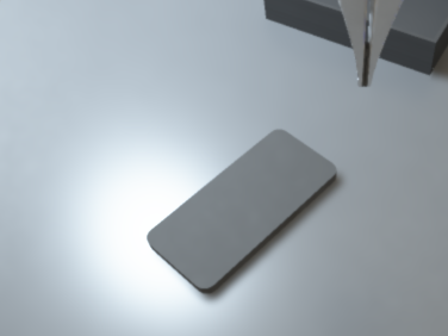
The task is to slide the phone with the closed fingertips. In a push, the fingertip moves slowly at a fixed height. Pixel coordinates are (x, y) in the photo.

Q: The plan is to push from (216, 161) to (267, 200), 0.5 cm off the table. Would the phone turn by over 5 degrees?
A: Yes.
